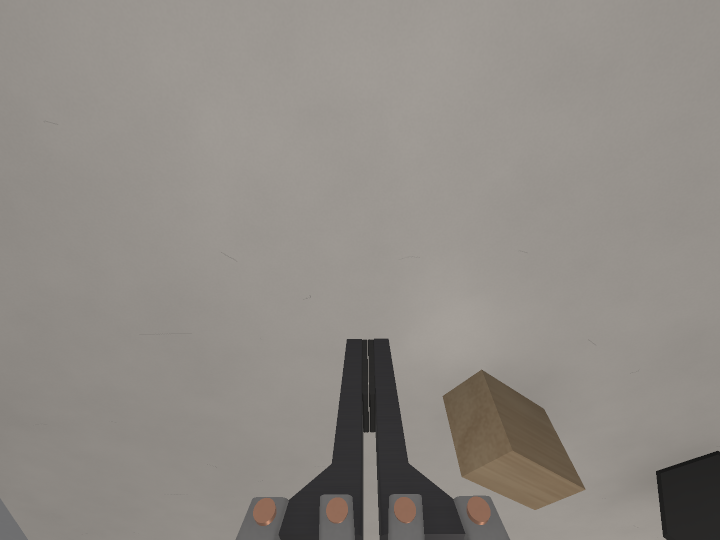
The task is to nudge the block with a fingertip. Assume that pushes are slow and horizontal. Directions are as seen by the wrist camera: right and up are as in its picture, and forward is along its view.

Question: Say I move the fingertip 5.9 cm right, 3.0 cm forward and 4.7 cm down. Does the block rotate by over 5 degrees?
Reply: No

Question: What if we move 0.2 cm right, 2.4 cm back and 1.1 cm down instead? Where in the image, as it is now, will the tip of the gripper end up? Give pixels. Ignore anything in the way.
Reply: (378, 420)

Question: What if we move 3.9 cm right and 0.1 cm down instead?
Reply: (477, 360)
